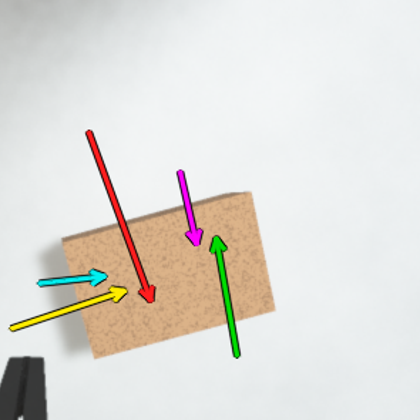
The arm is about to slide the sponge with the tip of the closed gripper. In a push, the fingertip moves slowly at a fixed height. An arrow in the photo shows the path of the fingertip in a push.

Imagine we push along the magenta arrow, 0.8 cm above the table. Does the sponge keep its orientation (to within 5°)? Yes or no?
No

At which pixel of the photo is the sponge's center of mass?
(163, 272)

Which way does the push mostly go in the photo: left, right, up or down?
down
